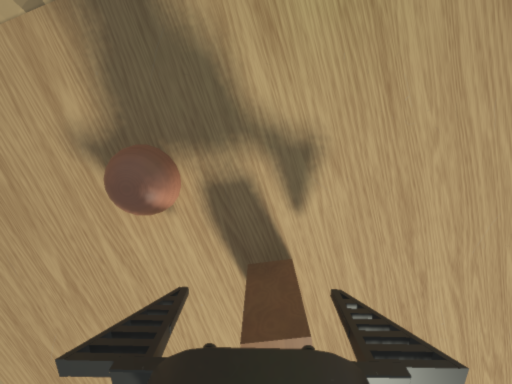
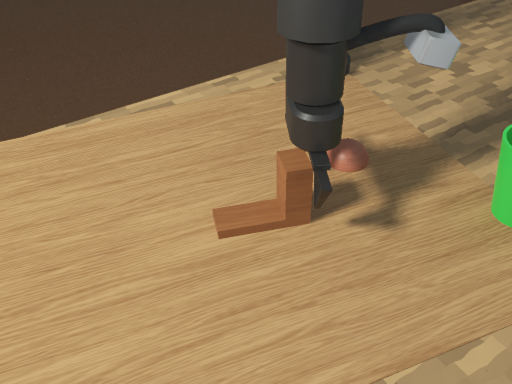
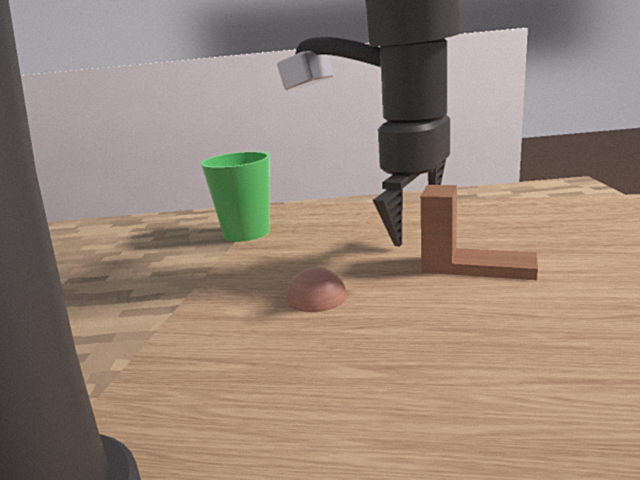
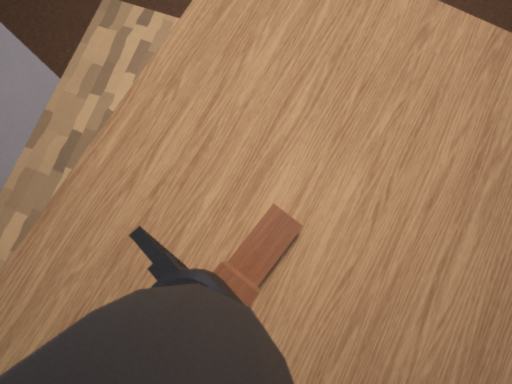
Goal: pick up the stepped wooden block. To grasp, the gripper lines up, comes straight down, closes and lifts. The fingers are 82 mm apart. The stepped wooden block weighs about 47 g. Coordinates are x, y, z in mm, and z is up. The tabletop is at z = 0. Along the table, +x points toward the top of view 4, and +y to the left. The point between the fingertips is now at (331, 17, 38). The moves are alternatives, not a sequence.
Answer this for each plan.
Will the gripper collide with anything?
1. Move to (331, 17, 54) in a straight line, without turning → No
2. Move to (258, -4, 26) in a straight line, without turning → No
